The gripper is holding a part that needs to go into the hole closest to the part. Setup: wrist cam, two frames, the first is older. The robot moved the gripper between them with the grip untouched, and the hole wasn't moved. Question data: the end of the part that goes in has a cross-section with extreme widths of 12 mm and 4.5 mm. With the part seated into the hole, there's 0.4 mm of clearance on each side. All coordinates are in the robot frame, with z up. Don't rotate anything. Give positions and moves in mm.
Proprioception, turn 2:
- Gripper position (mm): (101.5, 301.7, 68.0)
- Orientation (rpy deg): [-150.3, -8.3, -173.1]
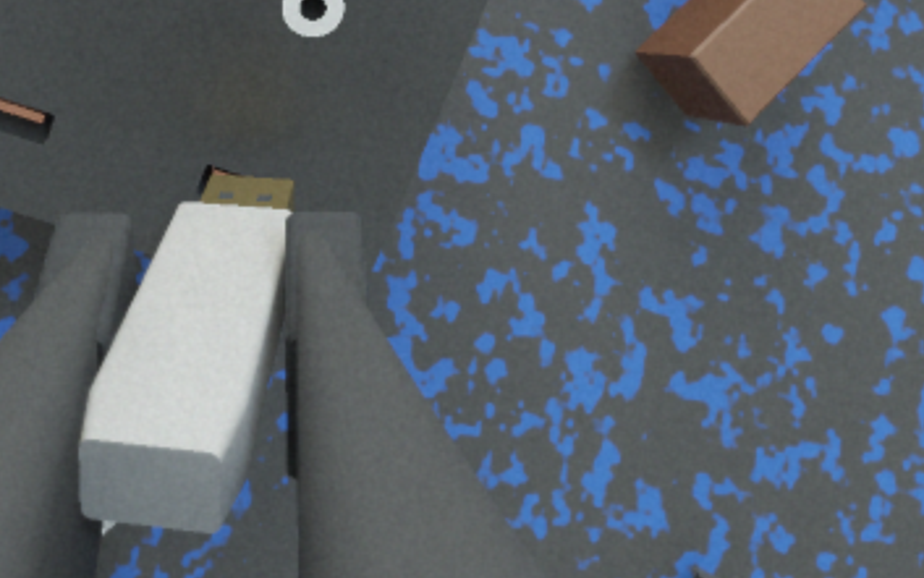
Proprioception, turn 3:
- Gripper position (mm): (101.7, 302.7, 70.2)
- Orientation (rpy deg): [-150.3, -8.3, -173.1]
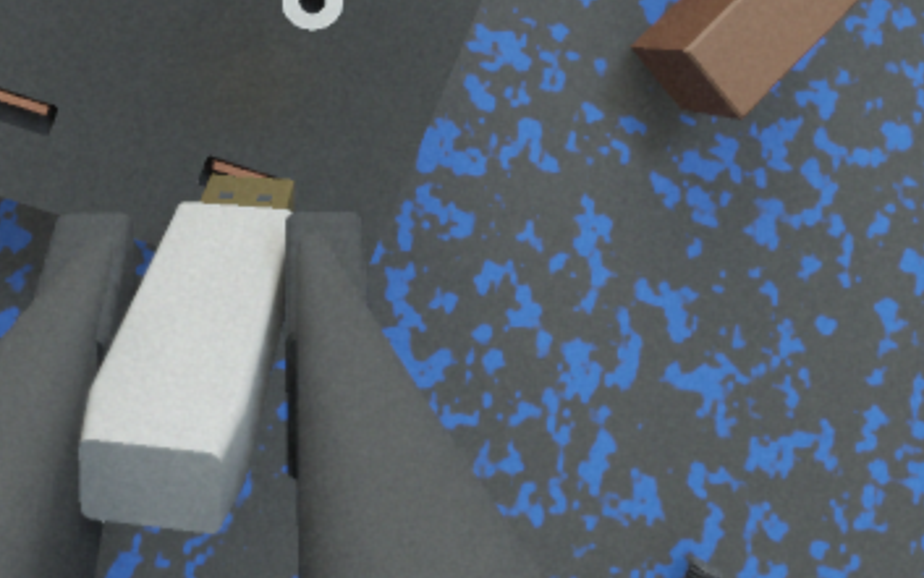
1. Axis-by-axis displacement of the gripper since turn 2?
(0.2, 1.0, 2.2)
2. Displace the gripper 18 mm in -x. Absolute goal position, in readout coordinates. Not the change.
(83.7, 302.7, 70.2)
